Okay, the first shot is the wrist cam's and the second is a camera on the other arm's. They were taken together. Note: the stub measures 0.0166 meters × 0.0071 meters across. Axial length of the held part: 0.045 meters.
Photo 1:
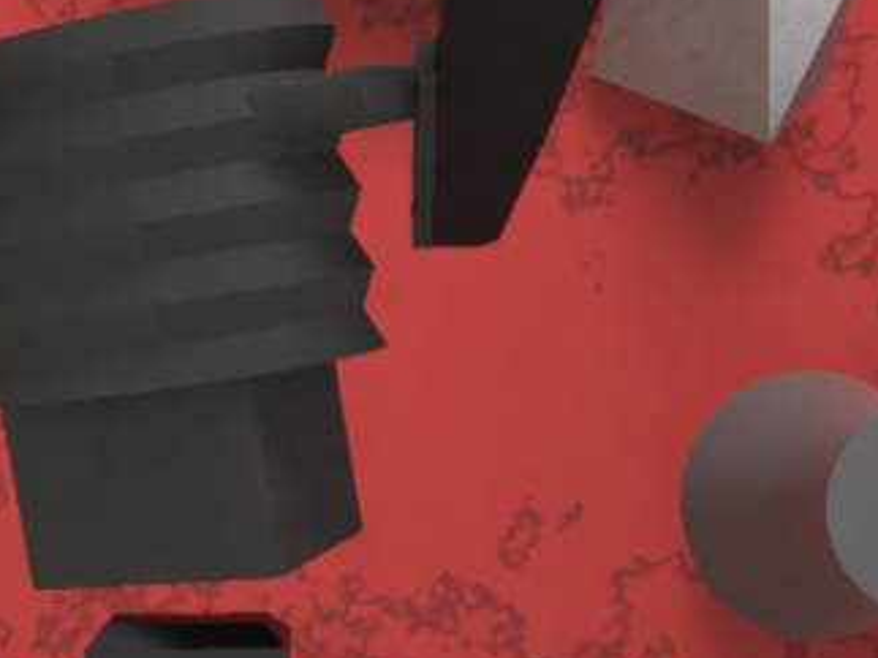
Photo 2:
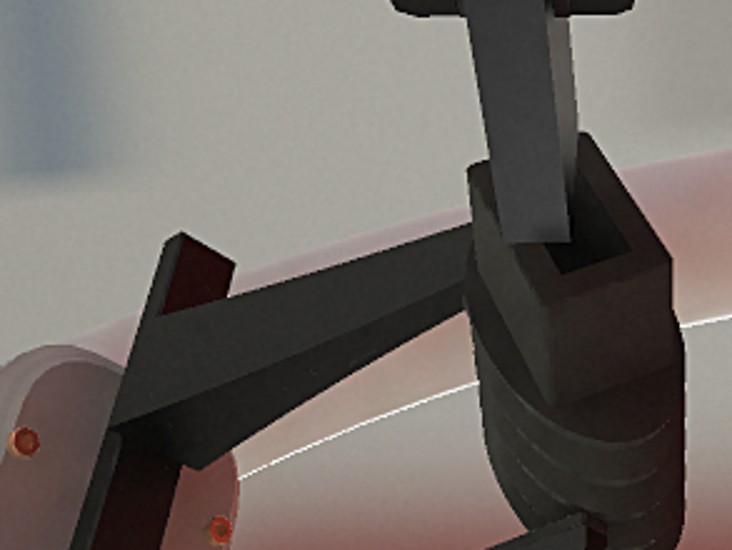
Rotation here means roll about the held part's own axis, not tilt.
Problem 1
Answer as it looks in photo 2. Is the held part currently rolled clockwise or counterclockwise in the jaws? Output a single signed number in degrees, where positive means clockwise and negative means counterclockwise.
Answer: -26
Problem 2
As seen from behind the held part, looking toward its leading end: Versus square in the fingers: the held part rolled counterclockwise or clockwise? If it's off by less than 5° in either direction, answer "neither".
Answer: Clockwise
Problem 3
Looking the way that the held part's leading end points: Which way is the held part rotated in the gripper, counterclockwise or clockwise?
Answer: Clockwise
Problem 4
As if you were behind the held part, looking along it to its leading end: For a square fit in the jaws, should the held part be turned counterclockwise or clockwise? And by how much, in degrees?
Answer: Counterclockwise, 26°
